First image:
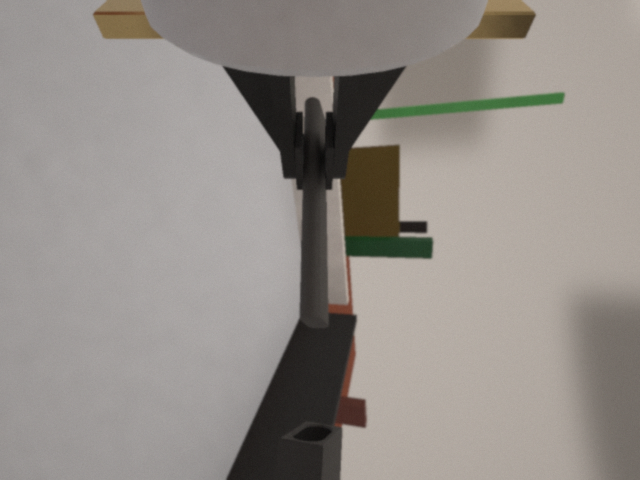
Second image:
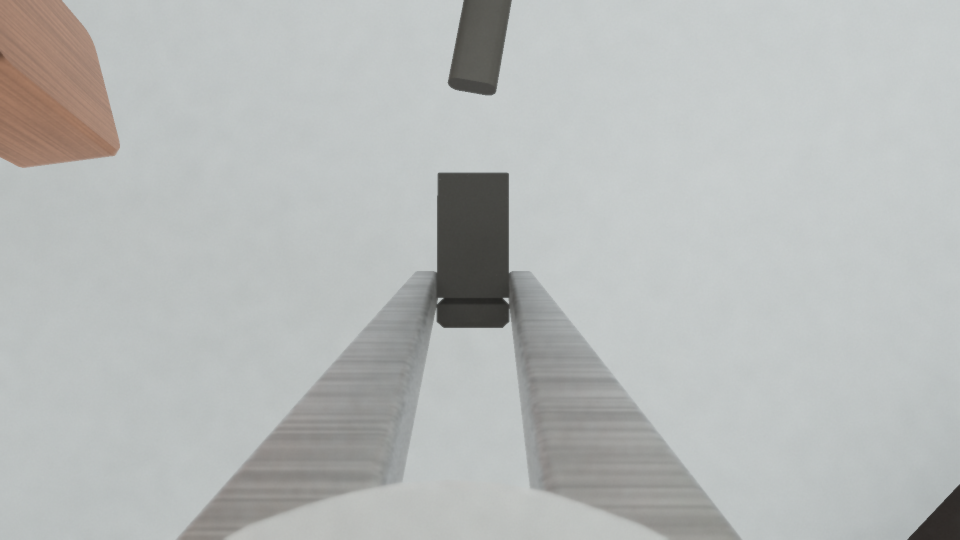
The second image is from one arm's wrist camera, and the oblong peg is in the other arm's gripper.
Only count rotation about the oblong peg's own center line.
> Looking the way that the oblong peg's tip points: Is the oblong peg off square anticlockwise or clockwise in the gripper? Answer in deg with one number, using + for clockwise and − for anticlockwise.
+15
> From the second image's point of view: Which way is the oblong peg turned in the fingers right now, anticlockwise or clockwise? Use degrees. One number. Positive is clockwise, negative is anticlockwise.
-15
